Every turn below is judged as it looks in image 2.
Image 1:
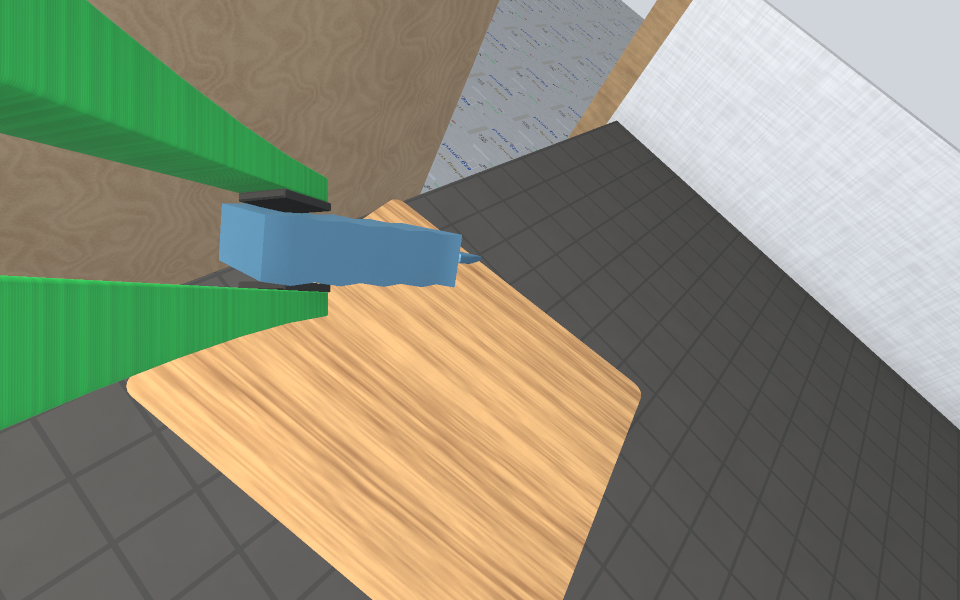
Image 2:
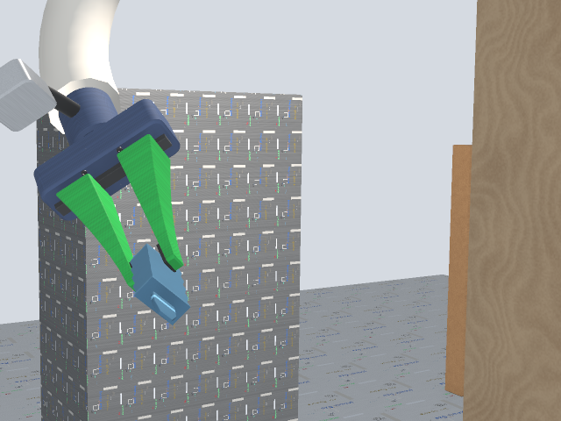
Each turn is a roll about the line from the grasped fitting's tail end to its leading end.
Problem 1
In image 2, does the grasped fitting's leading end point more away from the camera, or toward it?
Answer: toward
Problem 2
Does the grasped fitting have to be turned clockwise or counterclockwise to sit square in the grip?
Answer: clockwise
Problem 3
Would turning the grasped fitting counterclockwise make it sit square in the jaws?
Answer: no
